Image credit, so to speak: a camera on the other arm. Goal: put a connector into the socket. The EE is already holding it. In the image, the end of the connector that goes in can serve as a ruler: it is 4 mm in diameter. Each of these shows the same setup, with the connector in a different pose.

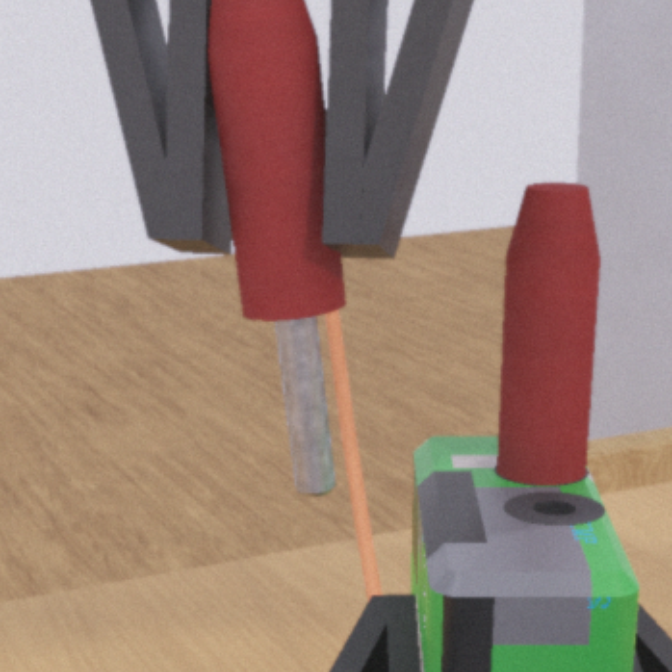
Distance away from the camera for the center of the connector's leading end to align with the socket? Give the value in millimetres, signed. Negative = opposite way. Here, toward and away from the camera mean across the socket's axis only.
7
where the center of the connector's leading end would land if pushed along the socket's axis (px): [316, 527]

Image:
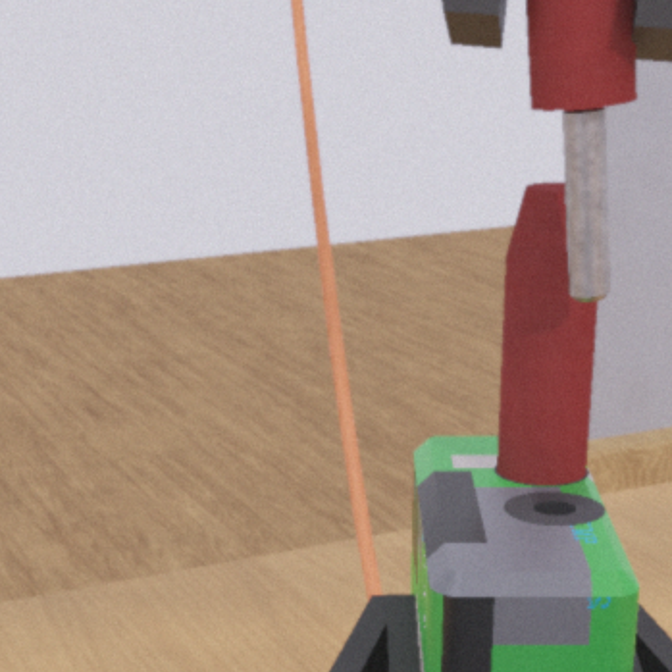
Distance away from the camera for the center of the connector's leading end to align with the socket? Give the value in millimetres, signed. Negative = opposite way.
-2
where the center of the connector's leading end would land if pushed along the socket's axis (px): [576, 503]

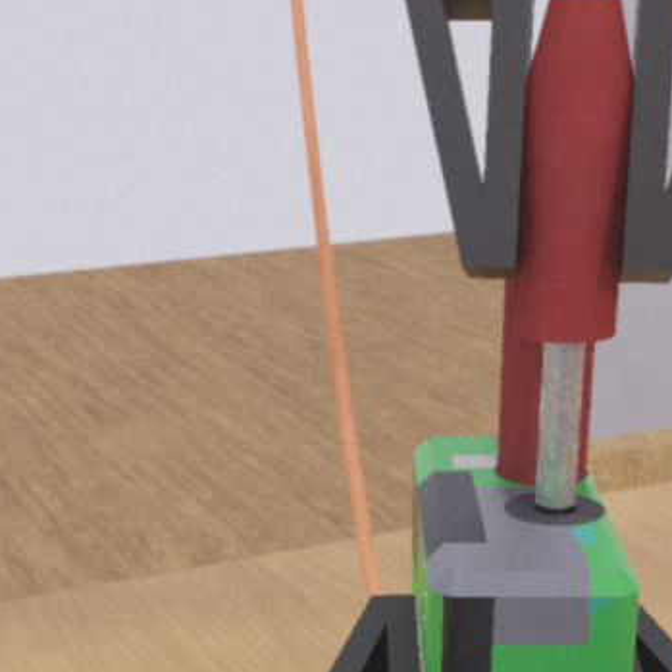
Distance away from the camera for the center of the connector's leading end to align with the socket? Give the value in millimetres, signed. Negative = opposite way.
0
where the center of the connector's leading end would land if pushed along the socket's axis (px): [554, 508]

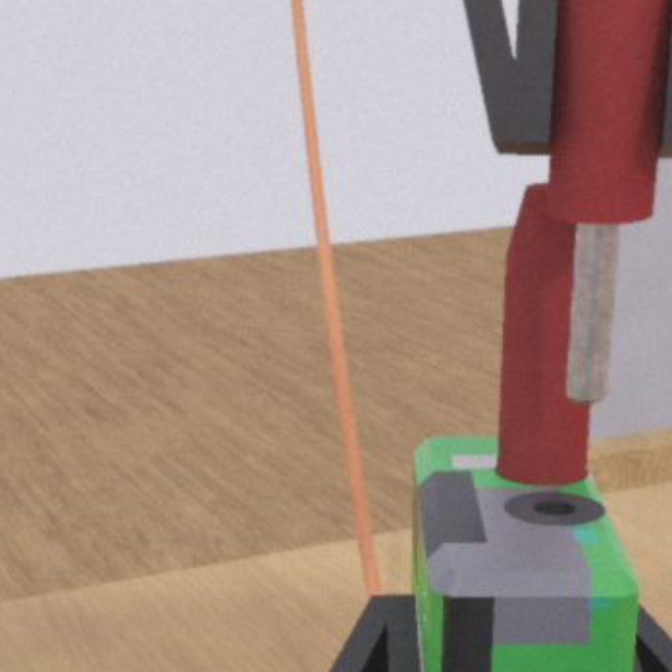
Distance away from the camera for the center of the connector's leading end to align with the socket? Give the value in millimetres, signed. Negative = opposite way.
2
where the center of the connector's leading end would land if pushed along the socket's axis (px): [578, 516]

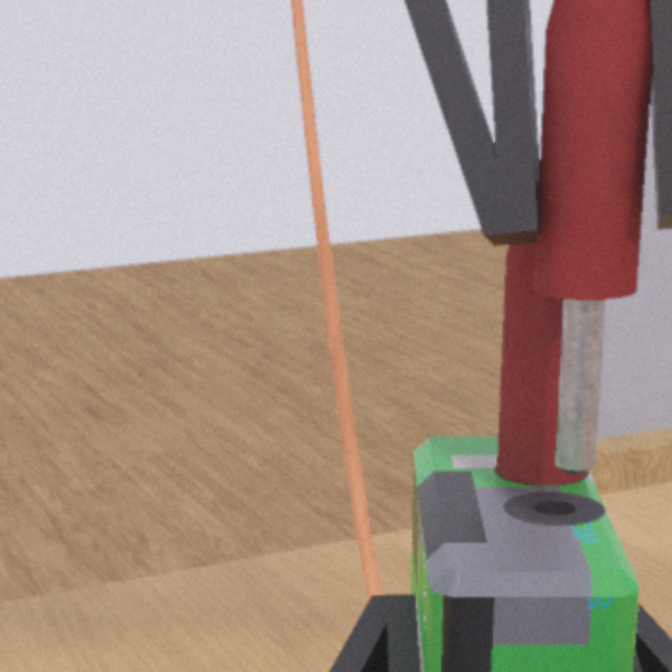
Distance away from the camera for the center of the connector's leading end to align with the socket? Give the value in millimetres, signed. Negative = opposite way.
1
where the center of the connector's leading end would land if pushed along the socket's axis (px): [572, 511]

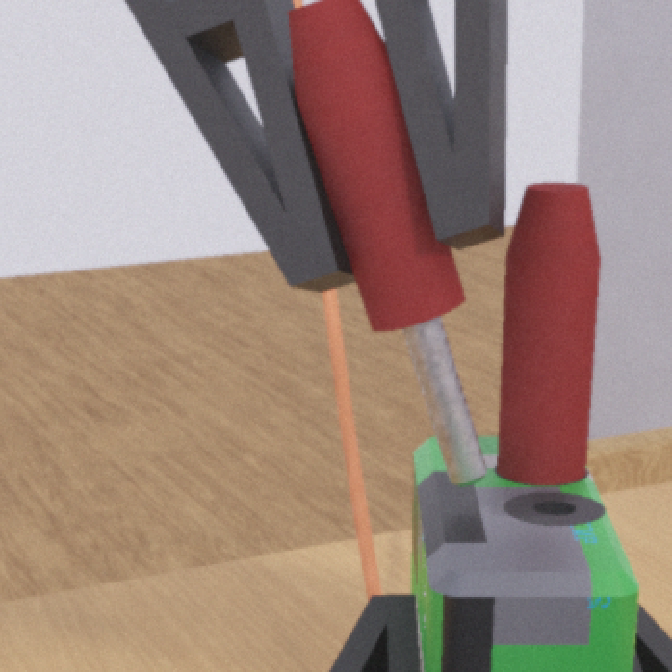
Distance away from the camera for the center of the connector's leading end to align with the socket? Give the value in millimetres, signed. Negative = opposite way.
-1
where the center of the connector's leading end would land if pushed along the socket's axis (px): [469, 501]

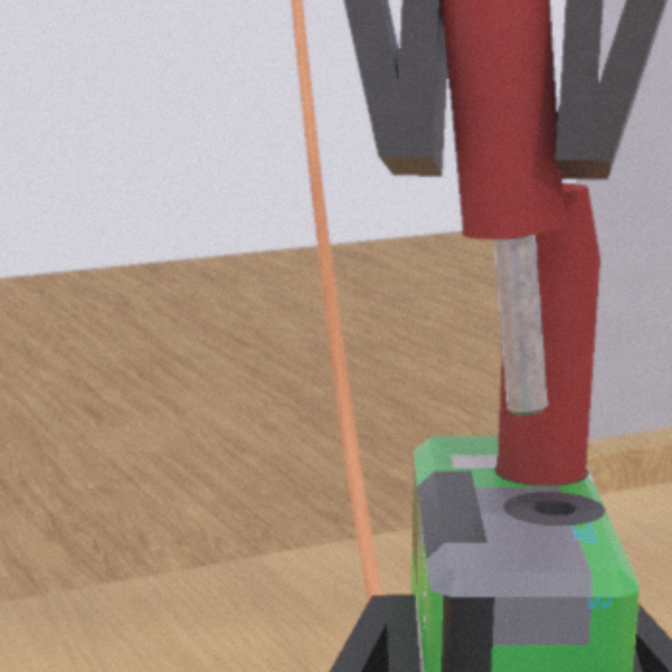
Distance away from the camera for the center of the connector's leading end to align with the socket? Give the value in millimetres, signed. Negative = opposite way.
0
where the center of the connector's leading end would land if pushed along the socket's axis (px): [523, 506]

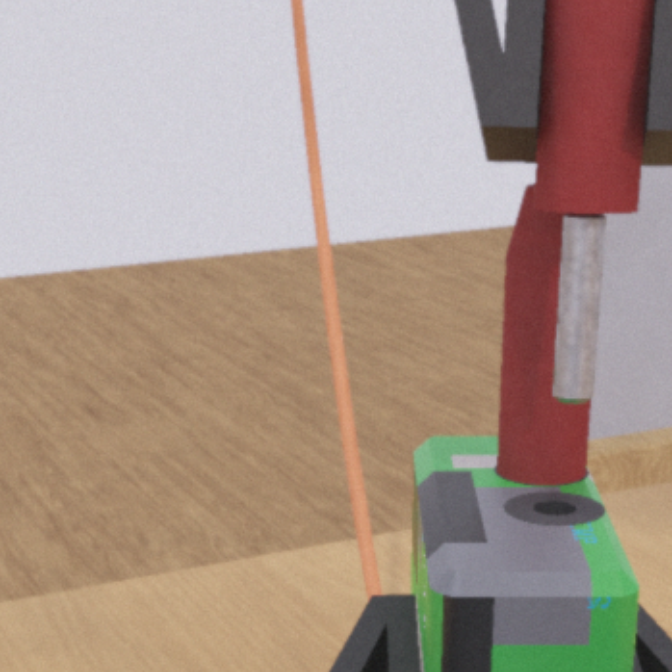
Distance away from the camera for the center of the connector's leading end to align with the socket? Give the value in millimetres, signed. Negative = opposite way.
2
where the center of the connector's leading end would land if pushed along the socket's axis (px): [565, 514]
